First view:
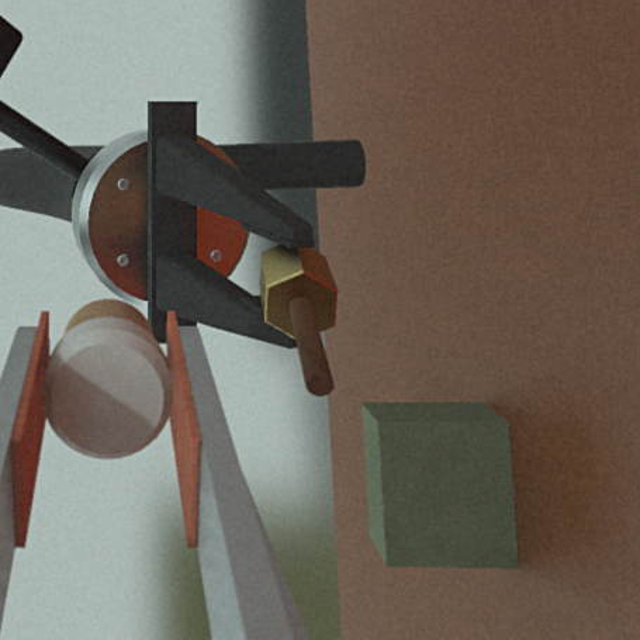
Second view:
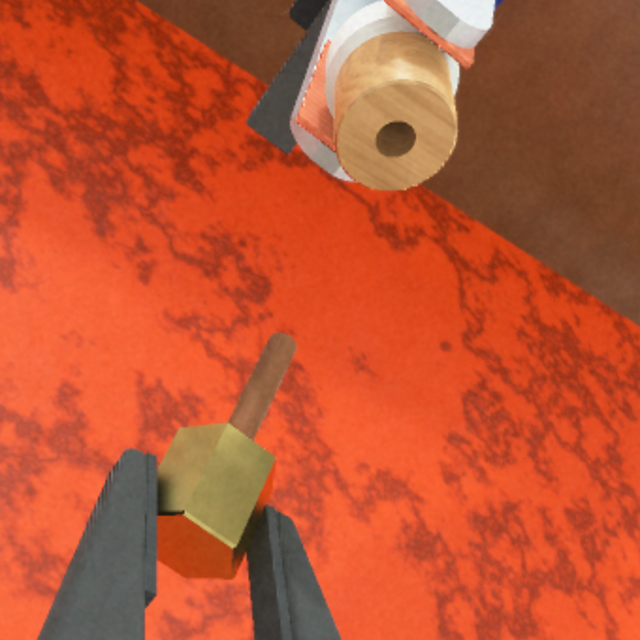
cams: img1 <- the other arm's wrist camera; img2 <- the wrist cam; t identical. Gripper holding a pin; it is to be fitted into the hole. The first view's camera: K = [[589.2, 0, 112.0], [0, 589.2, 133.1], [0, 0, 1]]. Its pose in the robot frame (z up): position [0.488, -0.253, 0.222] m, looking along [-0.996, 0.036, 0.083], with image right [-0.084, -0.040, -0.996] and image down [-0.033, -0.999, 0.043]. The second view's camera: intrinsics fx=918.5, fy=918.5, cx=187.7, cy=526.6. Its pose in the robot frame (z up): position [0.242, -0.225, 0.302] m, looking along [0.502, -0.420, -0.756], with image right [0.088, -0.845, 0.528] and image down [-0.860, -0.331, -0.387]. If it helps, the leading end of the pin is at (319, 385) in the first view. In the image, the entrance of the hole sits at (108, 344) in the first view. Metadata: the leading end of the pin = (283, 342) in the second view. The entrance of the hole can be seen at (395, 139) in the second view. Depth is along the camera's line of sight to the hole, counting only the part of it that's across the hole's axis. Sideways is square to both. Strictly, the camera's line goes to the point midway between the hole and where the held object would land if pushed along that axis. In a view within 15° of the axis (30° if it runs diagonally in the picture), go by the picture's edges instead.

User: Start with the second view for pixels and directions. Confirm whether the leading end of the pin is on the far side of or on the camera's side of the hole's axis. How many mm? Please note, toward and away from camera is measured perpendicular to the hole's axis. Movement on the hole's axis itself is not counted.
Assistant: Far side, 39.7 mm

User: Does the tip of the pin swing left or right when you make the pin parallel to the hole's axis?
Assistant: Left

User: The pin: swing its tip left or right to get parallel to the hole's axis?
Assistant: Left
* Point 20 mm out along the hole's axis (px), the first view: (109, 312)
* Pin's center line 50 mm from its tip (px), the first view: (291, 270)
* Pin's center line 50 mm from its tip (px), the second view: (185, 546)
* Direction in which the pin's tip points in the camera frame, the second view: [0.37, -0.77, 0.52]
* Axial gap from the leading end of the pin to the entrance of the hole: 1.3 mm
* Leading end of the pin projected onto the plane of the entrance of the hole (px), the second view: (283, 338)
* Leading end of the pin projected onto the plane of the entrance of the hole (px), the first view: (322, 388)
